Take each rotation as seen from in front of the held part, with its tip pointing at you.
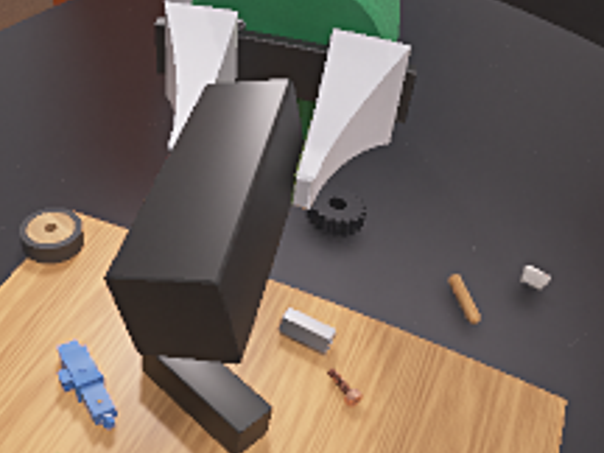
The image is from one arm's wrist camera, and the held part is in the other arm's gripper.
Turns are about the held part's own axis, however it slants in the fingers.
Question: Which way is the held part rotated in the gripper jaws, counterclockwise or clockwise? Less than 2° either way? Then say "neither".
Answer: Counterclockwise
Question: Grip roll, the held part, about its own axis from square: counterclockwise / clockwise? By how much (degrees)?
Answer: Counterclockwise, 15°
